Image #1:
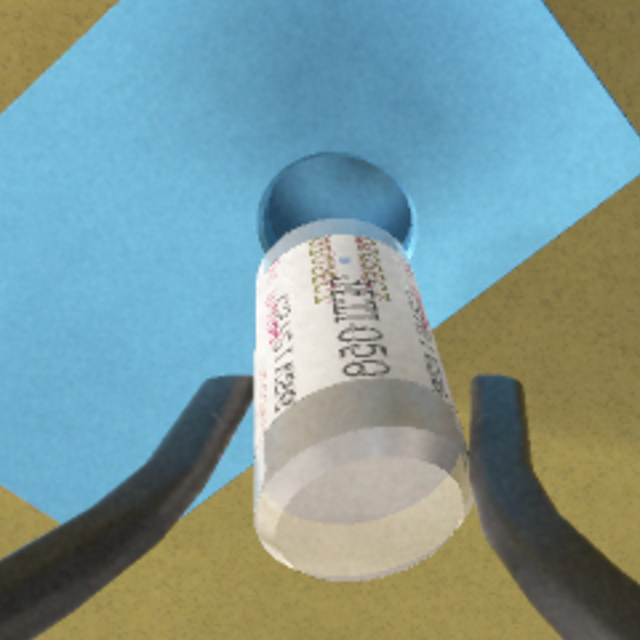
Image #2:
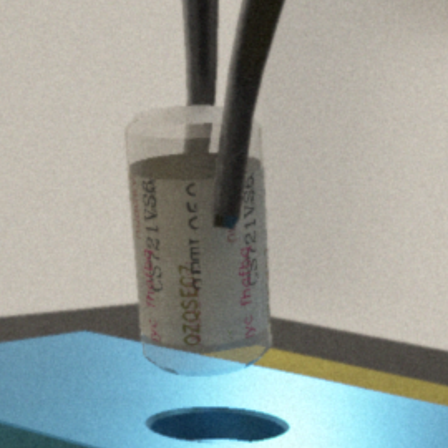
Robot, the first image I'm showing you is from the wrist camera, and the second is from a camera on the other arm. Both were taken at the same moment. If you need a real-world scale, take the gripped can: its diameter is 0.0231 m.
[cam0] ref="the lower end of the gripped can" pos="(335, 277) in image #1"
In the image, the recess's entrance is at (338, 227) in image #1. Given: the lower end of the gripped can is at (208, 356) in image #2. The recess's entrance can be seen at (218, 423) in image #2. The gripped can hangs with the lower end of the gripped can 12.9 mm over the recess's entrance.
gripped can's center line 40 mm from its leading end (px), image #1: (367, 488)
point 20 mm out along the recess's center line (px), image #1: (327, 283)
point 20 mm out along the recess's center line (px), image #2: (224, 318)
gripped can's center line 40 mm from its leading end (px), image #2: (194, 139)
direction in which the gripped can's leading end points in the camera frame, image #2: [-0.01, 0.95, 0.33]
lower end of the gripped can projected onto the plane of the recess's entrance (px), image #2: (204, 424)
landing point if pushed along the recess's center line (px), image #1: (341, 242)
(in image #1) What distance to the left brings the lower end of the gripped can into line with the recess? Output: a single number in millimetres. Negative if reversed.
1
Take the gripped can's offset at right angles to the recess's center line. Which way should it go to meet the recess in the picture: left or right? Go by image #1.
Left
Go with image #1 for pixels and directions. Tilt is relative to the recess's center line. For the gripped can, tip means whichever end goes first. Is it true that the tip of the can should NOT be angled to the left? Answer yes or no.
yes
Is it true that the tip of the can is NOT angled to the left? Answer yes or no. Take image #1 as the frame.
no
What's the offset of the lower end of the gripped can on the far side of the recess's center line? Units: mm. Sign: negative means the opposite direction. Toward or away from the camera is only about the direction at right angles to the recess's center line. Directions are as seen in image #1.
3
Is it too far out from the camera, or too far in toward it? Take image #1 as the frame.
Too far out from the camera, 3 mm.
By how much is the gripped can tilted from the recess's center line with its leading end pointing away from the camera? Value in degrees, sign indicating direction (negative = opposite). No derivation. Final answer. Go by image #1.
-6
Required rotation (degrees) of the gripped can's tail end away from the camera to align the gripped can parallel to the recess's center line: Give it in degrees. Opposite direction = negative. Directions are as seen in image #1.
-6
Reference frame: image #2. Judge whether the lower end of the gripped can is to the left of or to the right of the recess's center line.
left
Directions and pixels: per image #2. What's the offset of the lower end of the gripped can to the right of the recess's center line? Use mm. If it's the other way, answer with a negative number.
-3
